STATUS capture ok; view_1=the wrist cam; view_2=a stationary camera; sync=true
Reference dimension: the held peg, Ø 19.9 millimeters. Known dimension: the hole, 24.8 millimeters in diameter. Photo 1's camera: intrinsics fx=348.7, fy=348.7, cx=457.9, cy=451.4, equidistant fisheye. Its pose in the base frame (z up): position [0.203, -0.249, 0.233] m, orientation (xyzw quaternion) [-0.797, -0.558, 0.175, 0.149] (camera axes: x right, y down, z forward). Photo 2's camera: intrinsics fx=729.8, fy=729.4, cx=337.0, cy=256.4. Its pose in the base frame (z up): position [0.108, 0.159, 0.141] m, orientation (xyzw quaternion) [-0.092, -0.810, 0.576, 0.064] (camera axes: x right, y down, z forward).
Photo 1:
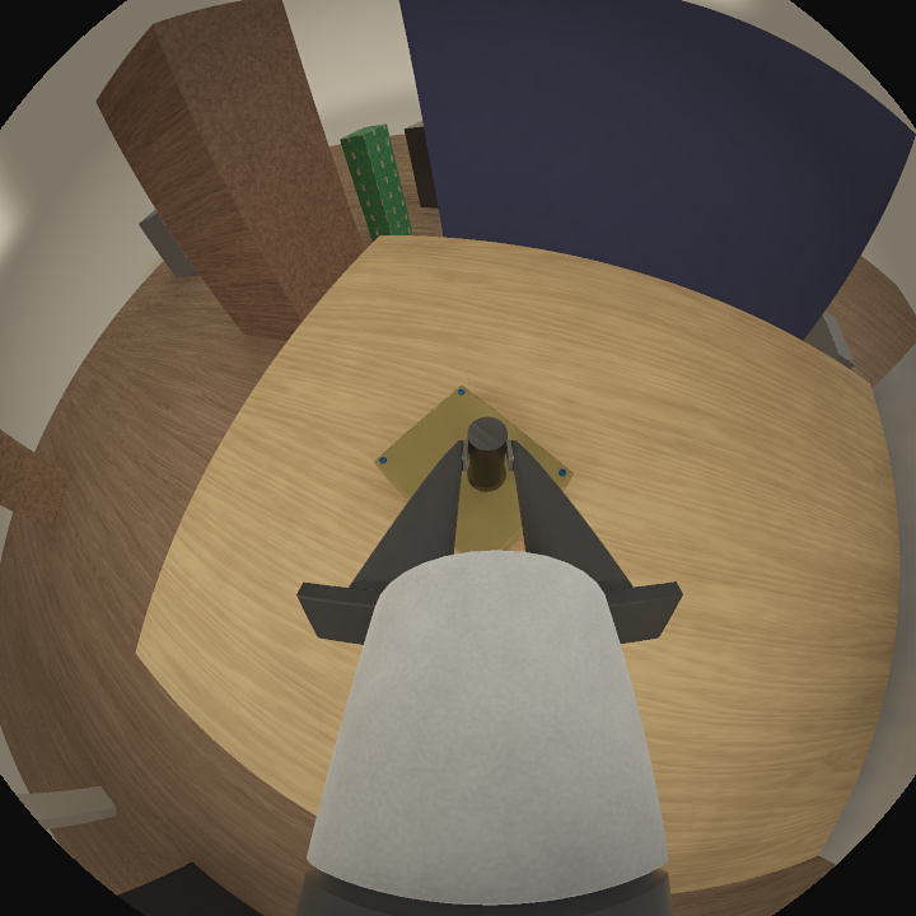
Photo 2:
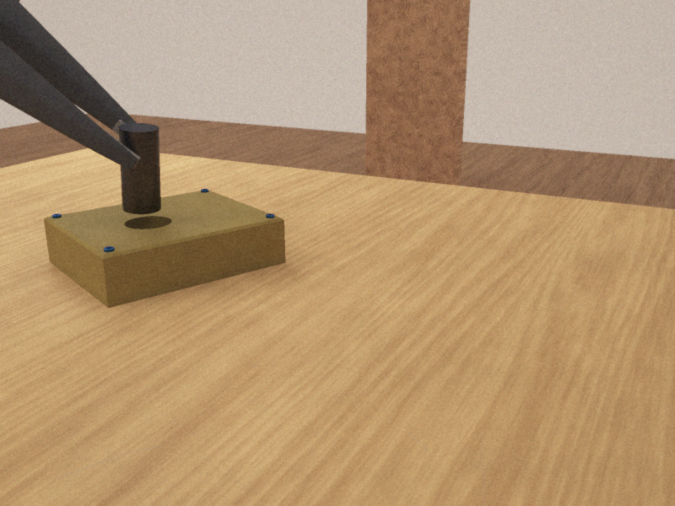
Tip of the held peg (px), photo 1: (486, 472)
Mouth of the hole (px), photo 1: (486, 473)
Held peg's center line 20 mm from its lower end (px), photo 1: (487, 456)
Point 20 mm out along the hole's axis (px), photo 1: (485, 460)
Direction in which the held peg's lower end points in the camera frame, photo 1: [0.06, 0.50, 0.86]
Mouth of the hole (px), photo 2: (148, 222)
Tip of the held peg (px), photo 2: (141, 208)
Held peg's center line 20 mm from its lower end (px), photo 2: (140, 171)
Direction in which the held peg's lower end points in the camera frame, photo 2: [-0.07, 0.92, 0.38]
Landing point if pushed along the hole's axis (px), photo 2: (143, 222)
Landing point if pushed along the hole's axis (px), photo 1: (487, 477)

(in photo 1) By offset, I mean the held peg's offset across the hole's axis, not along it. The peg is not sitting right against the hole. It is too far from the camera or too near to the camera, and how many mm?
Too near to the camera, by 3 mm.

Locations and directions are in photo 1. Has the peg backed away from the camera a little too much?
No

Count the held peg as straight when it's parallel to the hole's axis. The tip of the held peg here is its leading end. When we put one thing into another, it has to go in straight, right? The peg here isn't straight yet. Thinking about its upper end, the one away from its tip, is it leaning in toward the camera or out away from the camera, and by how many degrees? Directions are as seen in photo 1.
Out away from the camera, 4 degrees.

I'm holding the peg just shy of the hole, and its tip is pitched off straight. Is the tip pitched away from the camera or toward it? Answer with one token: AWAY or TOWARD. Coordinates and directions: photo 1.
TOWARD

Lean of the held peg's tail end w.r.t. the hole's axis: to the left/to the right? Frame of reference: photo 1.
Right

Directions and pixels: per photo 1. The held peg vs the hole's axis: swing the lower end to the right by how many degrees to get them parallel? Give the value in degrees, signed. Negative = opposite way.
3

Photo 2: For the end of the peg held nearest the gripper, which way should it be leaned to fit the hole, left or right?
left

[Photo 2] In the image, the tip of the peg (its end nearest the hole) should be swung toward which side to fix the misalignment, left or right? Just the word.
right
